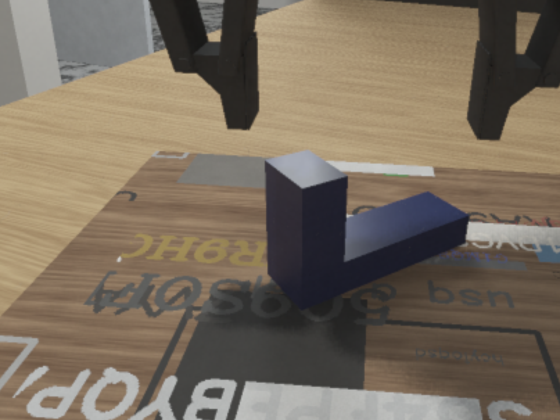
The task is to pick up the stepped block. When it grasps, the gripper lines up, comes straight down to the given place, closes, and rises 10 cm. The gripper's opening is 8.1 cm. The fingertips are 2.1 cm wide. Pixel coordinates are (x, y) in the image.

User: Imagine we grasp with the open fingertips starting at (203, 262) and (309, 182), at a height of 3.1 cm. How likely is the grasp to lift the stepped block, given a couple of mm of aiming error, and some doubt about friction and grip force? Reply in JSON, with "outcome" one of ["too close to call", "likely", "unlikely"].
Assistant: {"outcome": "too close to call"}
